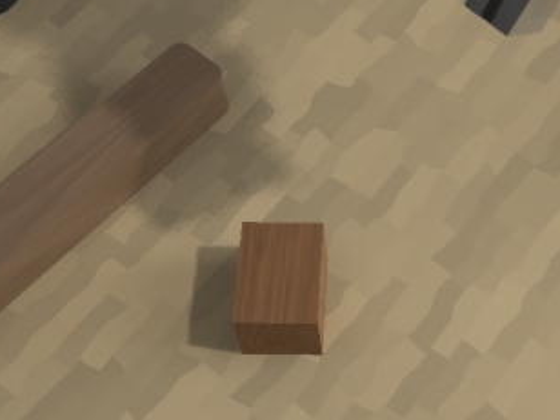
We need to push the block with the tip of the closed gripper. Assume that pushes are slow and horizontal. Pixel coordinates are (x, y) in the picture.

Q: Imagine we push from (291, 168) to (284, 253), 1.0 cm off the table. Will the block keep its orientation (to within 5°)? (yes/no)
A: yes

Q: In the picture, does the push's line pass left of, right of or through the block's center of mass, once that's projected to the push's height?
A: Through it

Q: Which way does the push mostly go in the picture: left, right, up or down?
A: down
